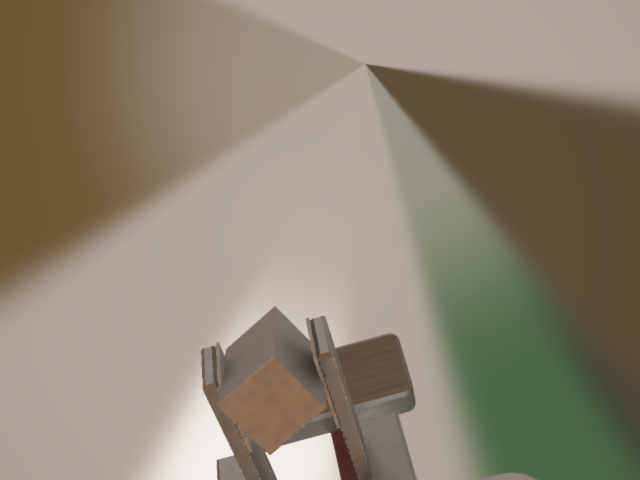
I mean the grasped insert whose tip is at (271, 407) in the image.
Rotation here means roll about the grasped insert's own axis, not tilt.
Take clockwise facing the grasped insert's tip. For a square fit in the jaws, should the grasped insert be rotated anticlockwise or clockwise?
Clockwise

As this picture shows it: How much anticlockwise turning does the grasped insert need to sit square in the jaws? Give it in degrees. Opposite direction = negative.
-27

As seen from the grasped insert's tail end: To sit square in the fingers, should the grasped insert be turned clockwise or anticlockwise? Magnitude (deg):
27° anticlockwise

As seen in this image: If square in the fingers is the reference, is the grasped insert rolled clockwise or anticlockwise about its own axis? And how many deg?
27° anticlockwise
